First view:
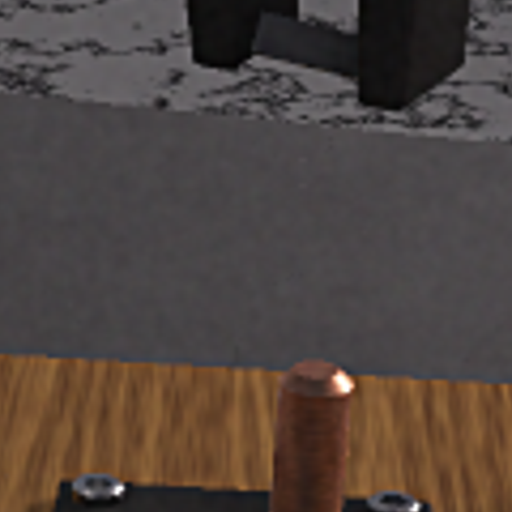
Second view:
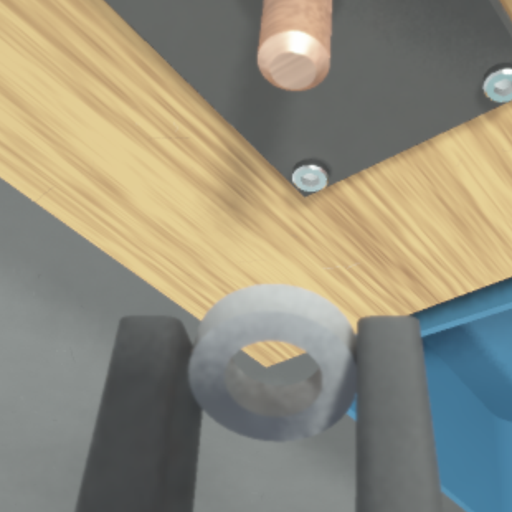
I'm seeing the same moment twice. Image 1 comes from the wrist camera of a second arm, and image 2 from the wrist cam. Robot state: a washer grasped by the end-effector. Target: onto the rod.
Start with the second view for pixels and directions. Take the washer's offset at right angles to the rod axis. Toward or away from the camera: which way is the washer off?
Away from the camera

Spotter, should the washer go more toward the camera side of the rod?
Yes

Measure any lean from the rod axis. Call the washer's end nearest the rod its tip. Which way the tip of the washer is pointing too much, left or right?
It points too much to the right.

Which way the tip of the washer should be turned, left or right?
It should be turned to the left.

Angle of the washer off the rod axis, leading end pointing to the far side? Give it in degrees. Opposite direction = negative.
19

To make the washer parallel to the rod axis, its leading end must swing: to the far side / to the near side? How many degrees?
Near side, 19 degrees
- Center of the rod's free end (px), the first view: (316, 369)
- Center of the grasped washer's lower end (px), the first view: (321, 70)
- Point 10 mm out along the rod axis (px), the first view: (322, 292)
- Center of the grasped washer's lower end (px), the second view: (277, 349)
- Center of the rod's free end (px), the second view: (293, 70)
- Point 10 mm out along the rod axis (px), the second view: (289, 127)
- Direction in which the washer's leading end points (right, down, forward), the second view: [-0.01, -0.60, 0.80]
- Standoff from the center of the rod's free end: 38 mm
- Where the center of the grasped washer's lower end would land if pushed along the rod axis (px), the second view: (294, 95)
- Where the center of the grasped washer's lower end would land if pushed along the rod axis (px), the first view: (299, 379)

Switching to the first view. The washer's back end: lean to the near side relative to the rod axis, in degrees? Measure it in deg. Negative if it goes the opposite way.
-16
